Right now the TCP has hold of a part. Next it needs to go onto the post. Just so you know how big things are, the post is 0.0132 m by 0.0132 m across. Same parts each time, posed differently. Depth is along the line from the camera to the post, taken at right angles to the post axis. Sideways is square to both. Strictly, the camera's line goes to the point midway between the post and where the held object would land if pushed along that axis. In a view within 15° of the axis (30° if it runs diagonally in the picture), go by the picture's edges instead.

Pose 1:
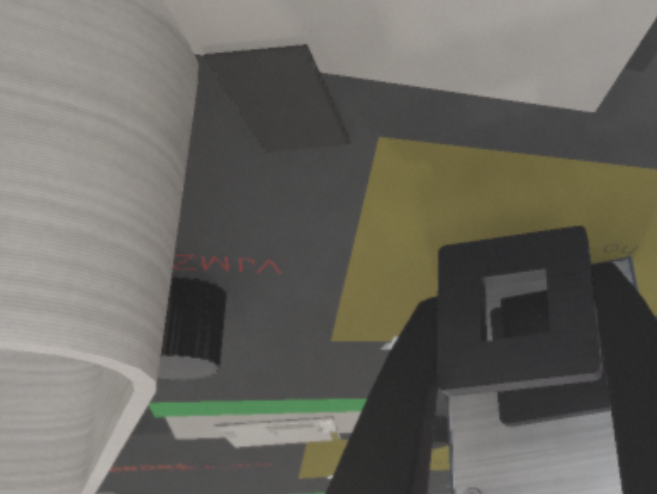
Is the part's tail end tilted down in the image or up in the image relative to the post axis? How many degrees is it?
2° up
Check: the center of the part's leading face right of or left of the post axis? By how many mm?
0.2 mm right
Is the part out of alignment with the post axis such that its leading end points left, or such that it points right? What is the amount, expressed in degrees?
1° left
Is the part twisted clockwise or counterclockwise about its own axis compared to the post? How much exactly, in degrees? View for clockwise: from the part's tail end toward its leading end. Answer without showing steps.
3° clockwise
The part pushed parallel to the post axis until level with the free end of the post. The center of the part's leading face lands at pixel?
(531, 331)

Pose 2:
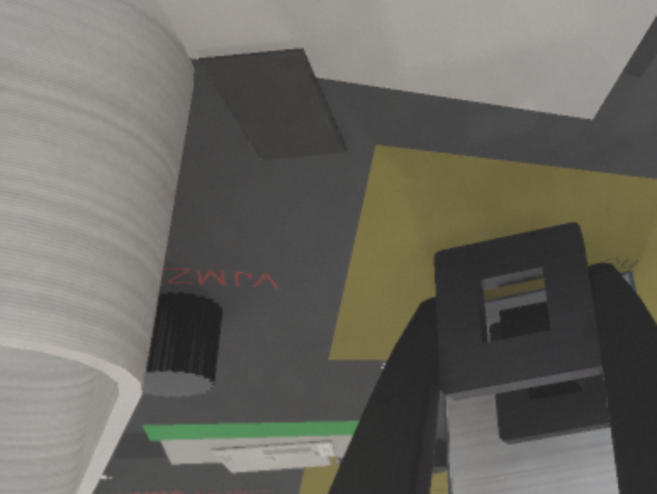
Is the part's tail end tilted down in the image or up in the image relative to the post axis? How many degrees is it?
0°
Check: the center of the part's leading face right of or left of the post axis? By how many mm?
0.0 mm
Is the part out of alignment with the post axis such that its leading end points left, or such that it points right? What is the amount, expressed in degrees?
0°
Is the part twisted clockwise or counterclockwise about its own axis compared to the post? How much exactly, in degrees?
0°
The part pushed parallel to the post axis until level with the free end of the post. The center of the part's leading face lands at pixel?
(529, 331)

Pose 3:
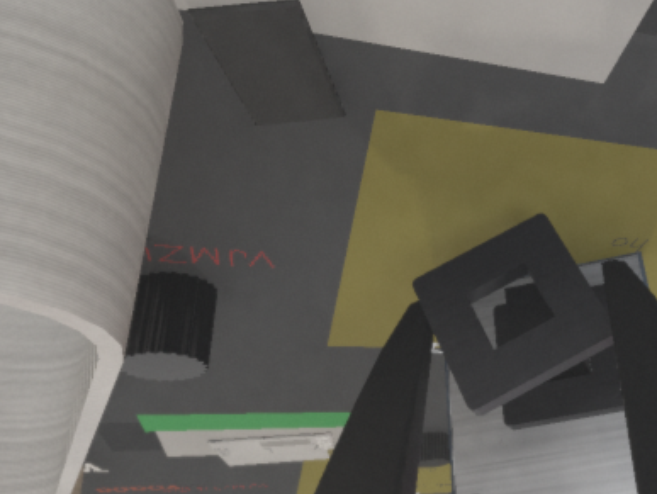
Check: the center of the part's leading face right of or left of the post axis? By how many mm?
4.7 mm left
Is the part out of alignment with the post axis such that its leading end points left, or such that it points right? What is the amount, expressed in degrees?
2° left
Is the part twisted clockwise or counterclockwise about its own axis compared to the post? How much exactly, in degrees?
20° counterclockwise
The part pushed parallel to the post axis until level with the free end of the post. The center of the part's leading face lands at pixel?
(517, 320)

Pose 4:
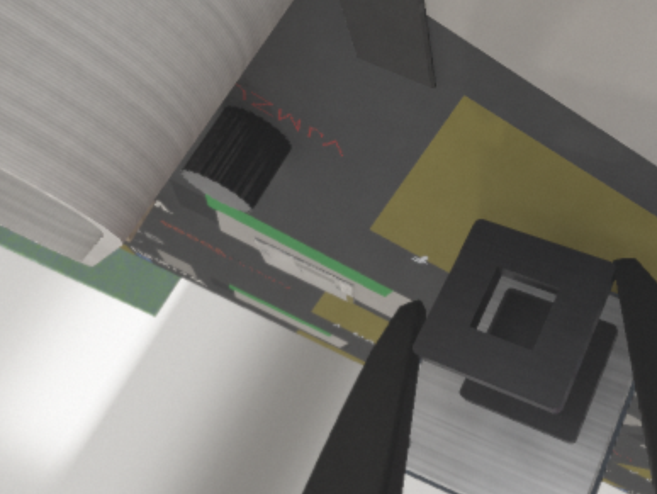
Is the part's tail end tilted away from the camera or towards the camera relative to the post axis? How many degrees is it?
0°
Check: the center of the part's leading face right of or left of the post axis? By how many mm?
0.2 mm left
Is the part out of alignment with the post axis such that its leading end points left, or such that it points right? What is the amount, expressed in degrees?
0°
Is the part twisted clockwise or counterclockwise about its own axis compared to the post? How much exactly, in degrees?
0°
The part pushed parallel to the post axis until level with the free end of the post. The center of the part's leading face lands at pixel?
(523, 327)
